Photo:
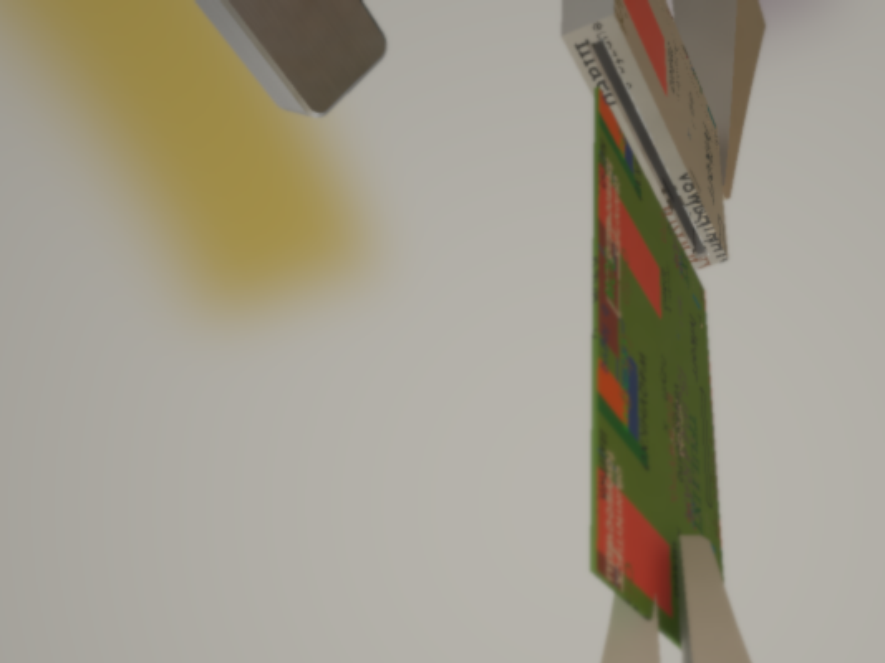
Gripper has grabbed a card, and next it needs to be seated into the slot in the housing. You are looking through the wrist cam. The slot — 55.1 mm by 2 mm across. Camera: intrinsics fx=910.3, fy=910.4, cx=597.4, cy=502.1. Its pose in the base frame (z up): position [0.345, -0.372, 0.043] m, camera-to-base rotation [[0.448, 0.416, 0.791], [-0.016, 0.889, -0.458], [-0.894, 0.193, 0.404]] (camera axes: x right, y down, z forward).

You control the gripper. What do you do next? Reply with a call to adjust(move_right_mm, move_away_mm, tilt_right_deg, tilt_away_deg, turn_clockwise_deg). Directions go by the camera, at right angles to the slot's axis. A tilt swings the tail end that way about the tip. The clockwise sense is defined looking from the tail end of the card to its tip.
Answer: adjust(0.1, 0.4, 0, 0, 0)

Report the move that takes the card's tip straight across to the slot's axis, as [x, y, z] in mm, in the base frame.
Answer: [0.4, 0.0, 0.0]

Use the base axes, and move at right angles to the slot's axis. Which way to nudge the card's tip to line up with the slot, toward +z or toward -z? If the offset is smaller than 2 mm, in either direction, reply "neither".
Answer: neither

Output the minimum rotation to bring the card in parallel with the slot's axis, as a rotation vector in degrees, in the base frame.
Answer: [0, 0, 0]

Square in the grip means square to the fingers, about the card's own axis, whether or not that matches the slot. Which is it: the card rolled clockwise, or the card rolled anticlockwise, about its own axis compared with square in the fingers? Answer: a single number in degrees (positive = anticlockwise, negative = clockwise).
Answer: 26

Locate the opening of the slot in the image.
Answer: [655, 163]

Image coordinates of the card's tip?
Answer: [656, 201]

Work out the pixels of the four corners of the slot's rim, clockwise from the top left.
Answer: [592, 48], [602, 43], [705, 252], [696, 255]

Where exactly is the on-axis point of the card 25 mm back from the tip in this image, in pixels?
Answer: [660, 306]

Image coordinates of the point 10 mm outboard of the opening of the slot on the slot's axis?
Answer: [657, 201]

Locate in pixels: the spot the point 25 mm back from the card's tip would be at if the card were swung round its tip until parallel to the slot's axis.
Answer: [660, 306]

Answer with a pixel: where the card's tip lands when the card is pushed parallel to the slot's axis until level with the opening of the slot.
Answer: [655, 161]
